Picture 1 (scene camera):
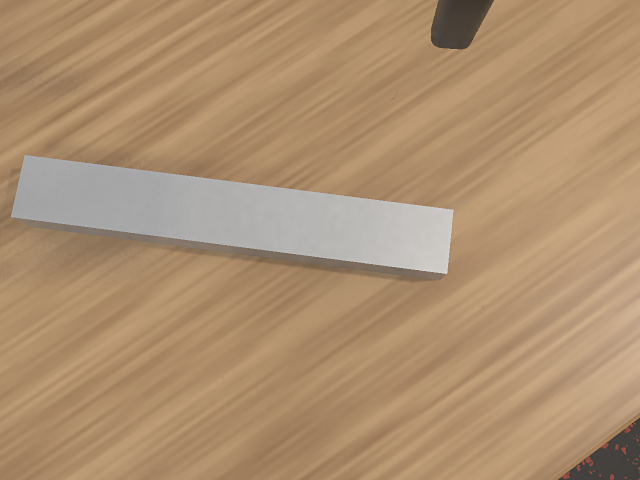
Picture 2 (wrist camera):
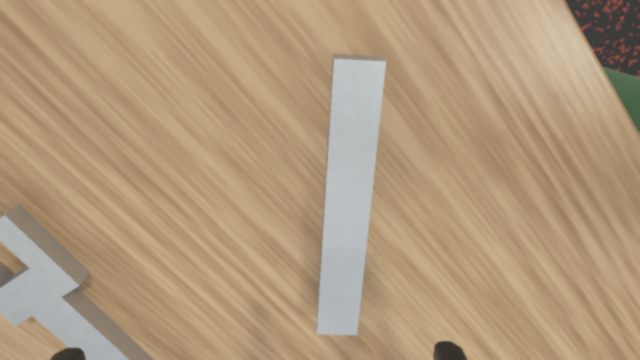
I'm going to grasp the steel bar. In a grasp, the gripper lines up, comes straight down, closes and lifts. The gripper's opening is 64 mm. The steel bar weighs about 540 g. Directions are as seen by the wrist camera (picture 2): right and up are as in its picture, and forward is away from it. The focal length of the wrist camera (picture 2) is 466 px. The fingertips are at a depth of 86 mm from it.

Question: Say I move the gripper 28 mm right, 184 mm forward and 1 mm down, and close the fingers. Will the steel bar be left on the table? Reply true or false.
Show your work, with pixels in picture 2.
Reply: Open fingertips: [294, 237] and [404, 235]
Their height above the table: 7 mm
Way in: clear.
The fingers overlap it by 10 mm from their tips.
Width at the pads: 24 mm
Once gripped, the pads press on it head-on.
Weight: about 540 g
Center of mass: [345, 208], 19 mm horizontally from the middle of where it's gripped
The pads can hold that.
Answer: false
